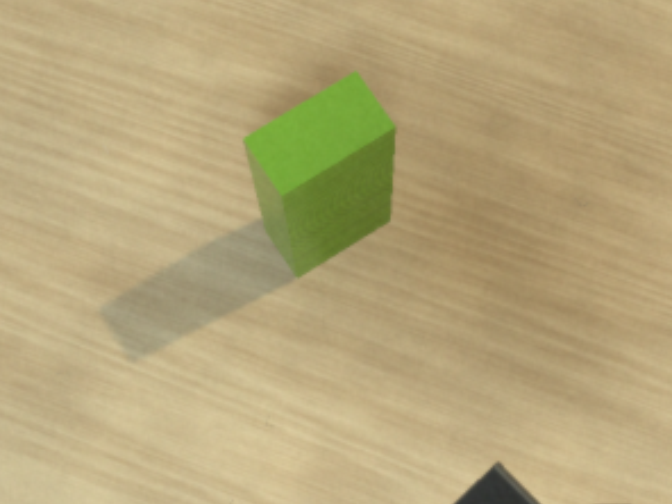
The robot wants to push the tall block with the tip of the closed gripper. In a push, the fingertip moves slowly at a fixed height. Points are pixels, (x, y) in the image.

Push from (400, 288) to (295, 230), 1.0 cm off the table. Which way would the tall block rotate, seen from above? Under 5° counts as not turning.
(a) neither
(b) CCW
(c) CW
c
